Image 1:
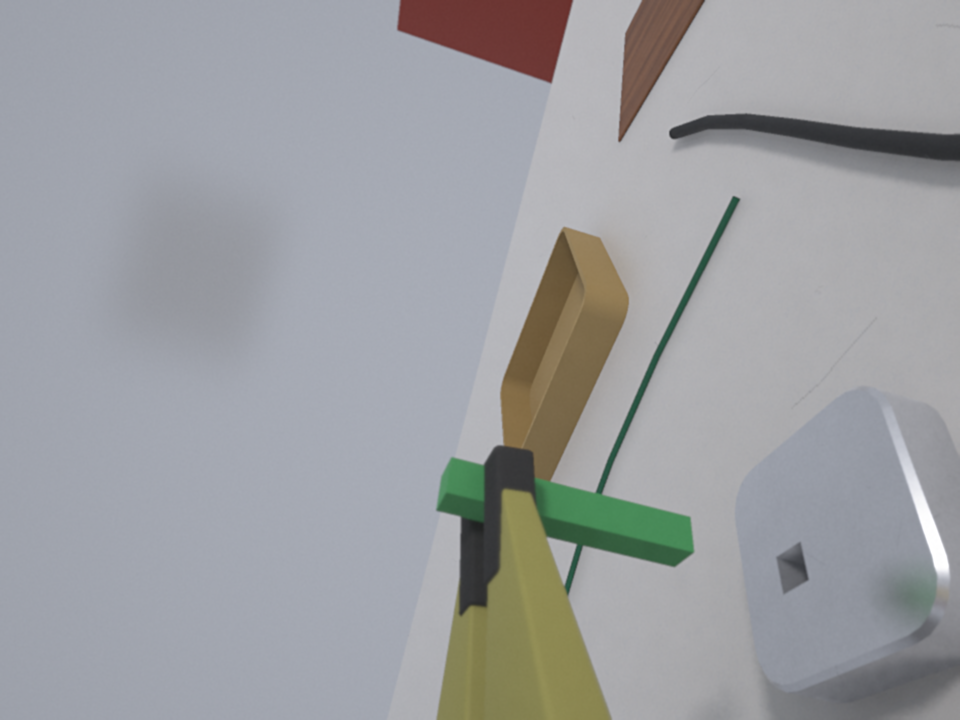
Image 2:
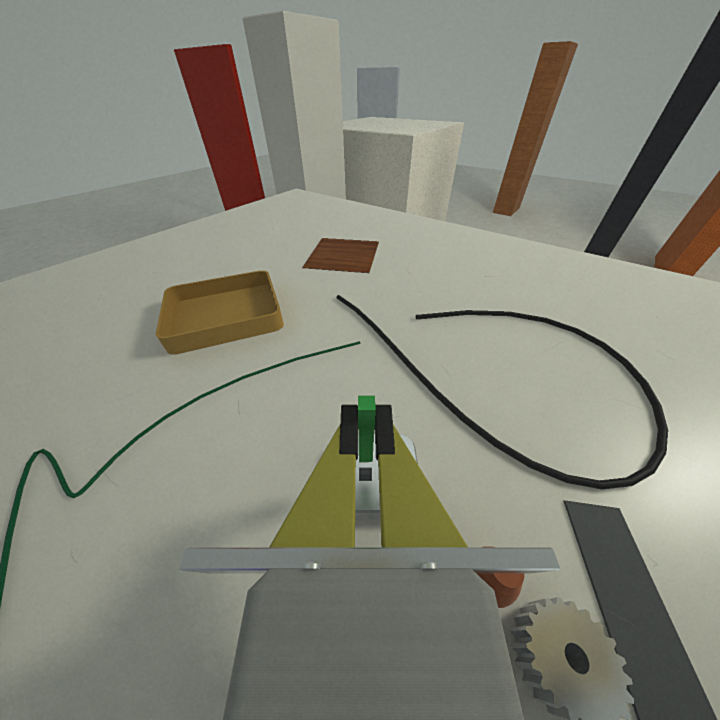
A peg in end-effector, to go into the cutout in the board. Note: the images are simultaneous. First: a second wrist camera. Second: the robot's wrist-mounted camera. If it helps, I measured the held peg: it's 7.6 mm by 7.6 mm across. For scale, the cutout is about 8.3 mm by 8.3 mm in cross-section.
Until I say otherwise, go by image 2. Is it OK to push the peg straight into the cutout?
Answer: Yes. It's lined up and straight, so guide it straight in.
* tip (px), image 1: (682, 542)
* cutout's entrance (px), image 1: (791, 568)
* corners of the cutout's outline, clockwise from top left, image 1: (776, 557), (800, 541), (809, 580), (783, 594)
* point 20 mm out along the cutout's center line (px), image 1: (704, 546)
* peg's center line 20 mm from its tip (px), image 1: (590, 519)
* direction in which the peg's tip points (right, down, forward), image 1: [0.95, 0.26, 0.16]
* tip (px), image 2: (365, 455)
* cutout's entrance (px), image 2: (365, 474)
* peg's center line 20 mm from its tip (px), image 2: (365, 437)
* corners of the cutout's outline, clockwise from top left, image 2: (358, 467), (371, 467), (372, 480), (358, 480)
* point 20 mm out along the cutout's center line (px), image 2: (365, 459)
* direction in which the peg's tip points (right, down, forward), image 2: [0.01, 0.71, 0.71]
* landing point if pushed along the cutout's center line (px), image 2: (365, 474)
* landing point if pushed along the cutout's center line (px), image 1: (792, 568)

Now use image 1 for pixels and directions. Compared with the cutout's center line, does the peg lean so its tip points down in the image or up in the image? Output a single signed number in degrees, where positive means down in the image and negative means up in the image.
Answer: 0.1
